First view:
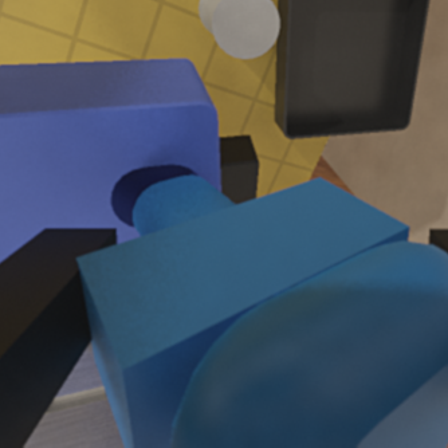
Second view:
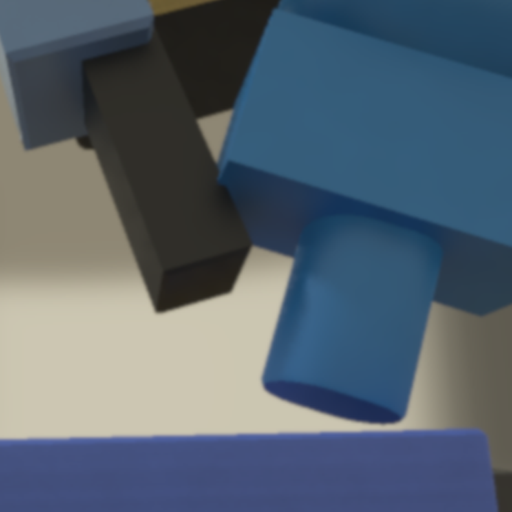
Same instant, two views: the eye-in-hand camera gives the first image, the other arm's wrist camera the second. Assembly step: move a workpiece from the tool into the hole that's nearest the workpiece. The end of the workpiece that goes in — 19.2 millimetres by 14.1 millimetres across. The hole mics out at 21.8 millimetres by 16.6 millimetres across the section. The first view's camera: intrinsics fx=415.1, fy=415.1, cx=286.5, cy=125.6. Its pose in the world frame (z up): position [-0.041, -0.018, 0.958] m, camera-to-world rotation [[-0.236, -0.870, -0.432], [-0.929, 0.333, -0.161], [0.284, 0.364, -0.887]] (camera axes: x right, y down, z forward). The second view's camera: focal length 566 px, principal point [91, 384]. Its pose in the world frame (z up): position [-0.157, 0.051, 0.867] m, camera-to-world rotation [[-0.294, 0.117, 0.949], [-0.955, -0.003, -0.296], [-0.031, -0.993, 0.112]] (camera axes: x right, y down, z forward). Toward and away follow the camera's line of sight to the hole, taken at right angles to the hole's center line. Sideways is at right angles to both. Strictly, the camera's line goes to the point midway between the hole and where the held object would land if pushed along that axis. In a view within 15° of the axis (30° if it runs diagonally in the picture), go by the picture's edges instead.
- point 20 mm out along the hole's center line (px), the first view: [161, 245]
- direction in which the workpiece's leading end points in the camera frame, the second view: [-0.31, 0.94, -0.17]
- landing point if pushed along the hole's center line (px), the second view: [332, 439]
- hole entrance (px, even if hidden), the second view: [310, 439]
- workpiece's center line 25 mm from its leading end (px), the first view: [225, 260]
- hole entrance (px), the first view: [159, 197]
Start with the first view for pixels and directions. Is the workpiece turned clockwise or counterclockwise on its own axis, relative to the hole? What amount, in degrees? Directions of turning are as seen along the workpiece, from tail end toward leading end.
0°
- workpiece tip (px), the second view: [329, 403]
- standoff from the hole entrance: 0.49 cm
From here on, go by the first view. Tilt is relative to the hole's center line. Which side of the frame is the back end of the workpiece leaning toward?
Right
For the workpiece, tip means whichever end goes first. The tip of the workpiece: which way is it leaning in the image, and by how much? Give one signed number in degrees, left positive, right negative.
19°
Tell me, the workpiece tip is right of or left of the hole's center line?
right
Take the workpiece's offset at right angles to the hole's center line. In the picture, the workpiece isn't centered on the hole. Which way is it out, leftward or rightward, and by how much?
Rightward, 3.0 mm
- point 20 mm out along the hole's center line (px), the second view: [298, 297]
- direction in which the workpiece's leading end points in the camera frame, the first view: [-0.59, -0.27, 0.76]
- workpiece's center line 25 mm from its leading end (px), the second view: [370, 239]
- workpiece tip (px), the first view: [173, 205]
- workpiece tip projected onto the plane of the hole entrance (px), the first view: [172, 195]
